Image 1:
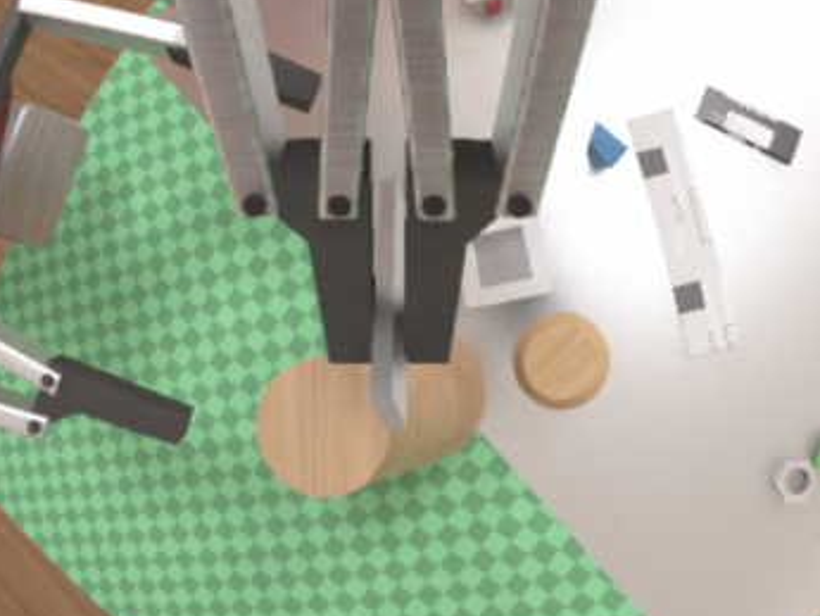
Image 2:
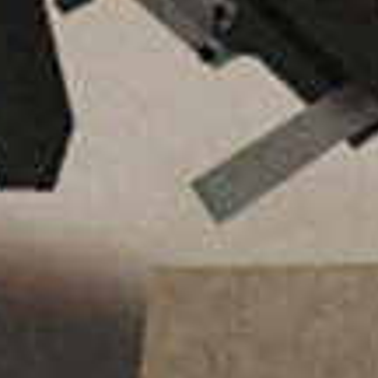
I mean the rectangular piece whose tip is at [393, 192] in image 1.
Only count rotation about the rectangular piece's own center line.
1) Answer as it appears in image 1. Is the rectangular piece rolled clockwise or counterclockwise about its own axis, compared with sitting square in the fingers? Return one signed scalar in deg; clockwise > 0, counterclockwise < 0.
-18.2

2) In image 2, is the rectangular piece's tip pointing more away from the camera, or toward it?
Toward

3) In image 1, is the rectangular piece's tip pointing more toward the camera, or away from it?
Away
